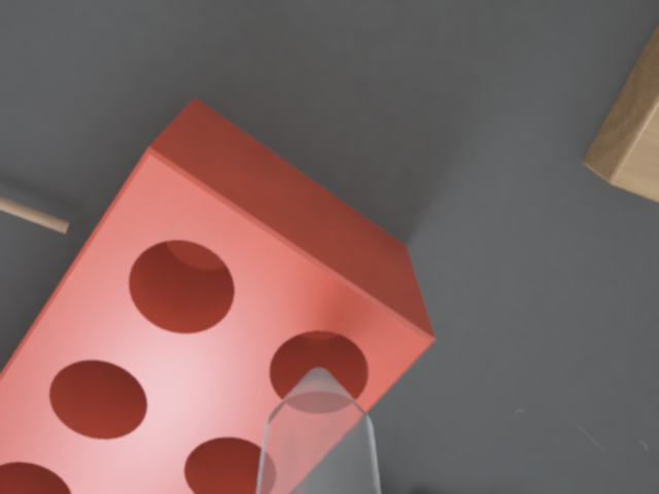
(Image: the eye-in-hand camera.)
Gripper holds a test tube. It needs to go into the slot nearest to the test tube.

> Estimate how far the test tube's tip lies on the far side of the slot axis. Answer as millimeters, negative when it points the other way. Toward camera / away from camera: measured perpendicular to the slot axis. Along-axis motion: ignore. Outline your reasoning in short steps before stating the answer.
Tip at (318, 377), slot at (318, 373)
Gap along the axis ≈ 6.5 mm
Pushed straight in, it lands at (318, 364)
Its miss has a component of 9.2 px toward the camera
Scale that way ≈ 2.95 px/mm
Offset = 9.2 / 2.95 = 3.1 mm
So: -3.1
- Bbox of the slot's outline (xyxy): [269, 330, 368, 413]
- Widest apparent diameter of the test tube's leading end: 24 px
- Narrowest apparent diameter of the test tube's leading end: 20 px
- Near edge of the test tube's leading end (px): (318, 367)
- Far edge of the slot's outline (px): (318, 413)
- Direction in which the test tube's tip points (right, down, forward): [0.00, -0.39, 0.92]
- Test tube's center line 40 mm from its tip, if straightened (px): (318, 486)
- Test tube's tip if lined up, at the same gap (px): (318, 387)
